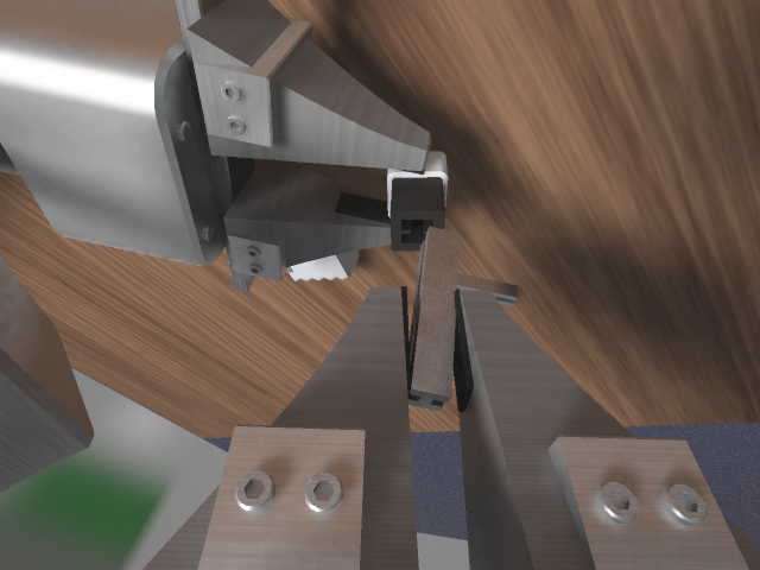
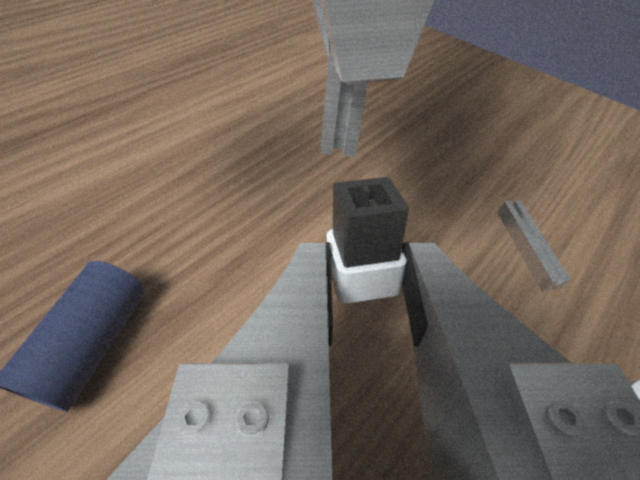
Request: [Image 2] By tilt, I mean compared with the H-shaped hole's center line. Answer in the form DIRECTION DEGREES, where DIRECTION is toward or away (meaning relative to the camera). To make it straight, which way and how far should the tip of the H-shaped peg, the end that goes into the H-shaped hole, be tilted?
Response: toward 4.4
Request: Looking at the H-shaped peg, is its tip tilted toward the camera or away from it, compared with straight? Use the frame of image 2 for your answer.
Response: away
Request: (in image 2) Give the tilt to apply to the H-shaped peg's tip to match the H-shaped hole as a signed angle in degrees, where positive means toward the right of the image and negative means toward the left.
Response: +6.0°
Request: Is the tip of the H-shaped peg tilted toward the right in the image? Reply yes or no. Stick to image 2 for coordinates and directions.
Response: no
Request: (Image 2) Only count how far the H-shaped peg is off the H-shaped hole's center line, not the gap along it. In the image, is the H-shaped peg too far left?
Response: Yes
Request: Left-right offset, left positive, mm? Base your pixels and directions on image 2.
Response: 7.5 mm
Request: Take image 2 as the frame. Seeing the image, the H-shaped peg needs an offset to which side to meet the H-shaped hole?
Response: The right
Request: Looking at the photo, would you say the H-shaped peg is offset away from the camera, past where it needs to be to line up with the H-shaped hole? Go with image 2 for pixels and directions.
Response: Yes
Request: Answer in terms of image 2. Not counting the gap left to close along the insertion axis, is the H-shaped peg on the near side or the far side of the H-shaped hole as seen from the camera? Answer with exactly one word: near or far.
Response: far
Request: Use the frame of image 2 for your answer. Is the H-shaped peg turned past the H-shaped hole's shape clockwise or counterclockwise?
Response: clockwise
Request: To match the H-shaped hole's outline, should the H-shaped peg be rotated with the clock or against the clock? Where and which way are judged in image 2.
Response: against
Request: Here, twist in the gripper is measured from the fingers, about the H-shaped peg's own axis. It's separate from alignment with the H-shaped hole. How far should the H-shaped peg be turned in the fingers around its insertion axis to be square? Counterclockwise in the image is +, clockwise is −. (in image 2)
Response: 8.9°
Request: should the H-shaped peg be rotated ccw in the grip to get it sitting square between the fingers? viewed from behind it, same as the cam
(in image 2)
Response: yes
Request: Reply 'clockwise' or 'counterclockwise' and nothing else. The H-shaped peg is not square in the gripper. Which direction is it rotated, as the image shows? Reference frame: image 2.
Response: clockwise
